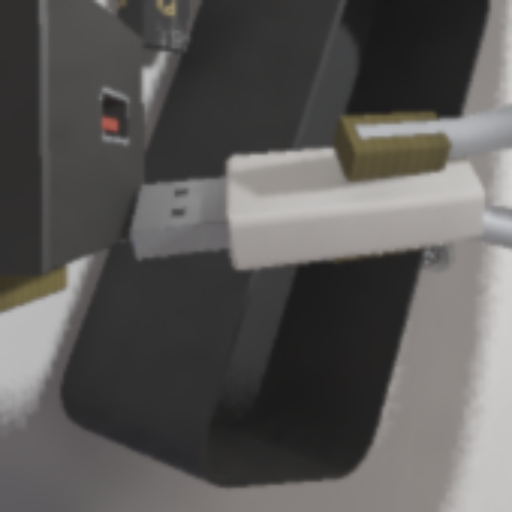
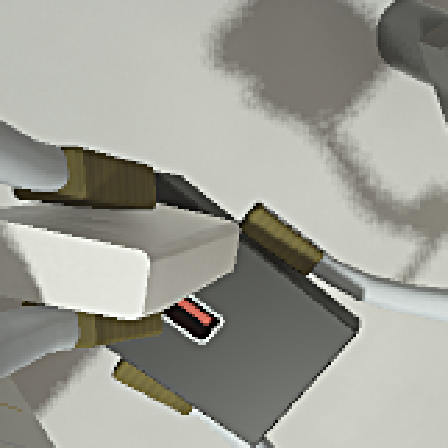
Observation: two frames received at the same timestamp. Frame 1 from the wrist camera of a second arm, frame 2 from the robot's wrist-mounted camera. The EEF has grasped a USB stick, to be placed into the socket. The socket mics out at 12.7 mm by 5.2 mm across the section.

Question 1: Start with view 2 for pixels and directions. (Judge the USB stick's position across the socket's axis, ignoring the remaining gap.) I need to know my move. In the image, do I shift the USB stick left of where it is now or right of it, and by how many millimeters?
Left of it, 4.5 mm
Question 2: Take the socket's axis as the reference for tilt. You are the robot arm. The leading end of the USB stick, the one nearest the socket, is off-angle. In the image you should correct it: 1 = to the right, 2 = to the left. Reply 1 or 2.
2
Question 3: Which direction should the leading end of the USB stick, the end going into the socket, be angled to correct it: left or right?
left
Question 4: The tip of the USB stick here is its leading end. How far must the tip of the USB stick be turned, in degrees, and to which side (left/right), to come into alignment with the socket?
4.1 degrees, left
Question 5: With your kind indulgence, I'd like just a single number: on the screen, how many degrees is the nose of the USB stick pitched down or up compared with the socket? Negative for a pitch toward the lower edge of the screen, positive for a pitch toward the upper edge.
+4.3°
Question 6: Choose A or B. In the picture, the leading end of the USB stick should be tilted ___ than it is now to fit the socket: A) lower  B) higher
A
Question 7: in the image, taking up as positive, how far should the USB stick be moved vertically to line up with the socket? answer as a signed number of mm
-14.4 mm
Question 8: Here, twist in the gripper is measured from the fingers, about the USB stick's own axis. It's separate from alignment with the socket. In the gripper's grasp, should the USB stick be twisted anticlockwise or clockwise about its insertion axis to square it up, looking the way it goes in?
Anticlockwise
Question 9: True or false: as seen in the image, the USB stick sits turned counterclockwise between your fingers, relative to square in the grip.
False
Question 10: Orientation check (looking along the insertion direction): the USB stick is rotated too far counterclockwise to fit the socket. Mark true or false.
True
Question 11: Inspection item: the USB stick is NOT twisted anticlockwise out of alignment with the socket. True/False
False
